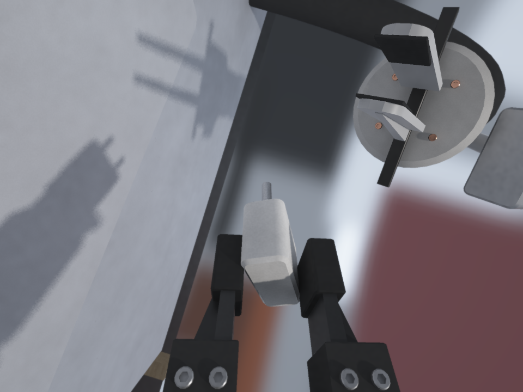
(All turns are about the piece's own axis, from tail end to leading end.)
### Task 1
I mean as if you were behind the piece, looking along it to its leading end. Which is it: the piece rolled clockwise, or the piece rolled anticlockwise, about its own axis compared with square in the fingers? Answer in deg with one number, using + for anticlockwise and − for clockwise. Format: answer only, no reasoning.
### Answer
+18
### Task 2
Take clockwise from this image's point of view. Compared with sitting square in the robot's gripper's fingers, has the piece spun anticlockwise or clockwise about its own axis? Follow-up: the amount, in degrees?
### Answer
Anticlockwise, 18°
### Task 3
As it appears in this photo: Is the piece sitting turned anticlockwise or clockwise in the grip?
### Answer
Anticlockwise
